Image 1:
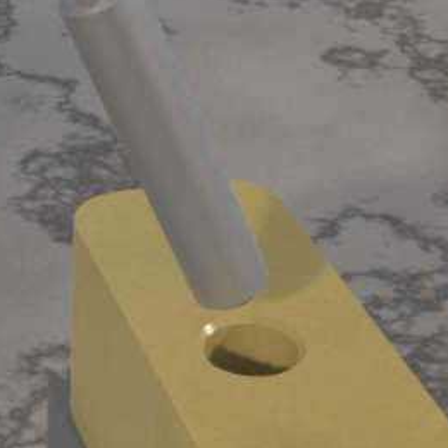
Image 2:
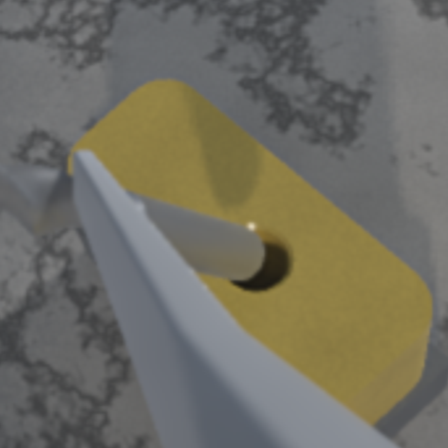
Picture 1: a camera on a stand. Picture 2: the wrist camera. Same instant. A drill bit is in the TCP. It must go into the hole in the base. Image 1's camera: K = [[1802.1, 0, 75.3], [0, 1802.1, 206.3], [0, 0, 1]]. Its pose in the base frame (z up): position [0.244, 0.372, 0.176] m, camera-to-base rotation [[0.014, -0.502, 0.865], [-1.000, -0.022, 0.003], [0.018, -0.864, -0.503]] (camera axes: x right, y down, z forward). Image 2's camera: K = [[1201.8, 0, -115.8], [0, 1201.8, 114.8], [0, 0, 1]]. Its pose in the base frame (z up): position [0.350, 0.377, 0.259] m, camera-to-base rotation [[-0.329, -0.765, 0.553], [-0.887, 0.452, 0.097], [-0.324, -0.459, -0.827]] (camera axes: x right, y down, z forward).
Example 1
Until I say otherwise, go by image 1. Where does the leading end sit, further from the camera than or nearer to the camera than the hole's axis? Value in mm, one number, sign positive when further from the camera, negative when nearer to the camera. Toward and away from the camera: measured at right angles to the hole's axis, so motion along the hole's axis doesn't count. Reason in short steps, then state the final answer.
Image 1: leading end at [233, 288], hole at [251, 344]
Image 2: leading end at [239, 253], hole at [254, 258]
Let g be the gap along the axis, d the offset away from image 1's camera, and s the offset to the right in image 1
s ≈ -2.6 mm
In image 1 it looks 6.5 mm out along the axis: 0.83 g + 0.56 d = 6.5
In image 2 it looks 1.2 mm out along the axis: 0.36 g + 0.91 d + 0.2 s = 1.2
Solving: g = 8.9 mm, d = -1.6 mm
Final answer: -1.6

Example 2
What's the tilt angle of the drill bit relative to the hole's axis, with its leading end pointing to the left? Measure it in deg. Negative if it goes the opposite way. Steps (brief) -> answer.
Leading end at [233, 288]
30 mm back along its center line: [141, 87]
If it were straight, that would be at [250, 61]
The difference has a component of 105.9 px to the left
At about 9.01 px/mm, that's 105.9 / 9.01 = 11.8 mm
Its upper end leans asin(11.8 / 30) = 23° that way, so its leading end points to the right
Final answer: -23

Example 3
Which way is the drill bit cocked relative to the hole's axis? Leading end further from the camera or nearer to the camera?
Further
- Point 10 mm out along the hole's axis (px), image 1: [256, 276]
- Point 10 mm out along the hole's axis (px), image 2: [250, 237]
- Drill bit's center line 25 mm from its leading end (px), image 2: [173, 236]
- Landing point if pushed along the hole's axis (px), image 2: [243, 272]
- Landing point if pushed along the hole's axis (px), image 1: [229, 350]

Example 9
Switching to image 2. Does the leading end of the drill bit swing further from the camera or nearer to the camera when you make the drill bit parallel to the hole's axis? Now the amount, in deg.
11° nearer
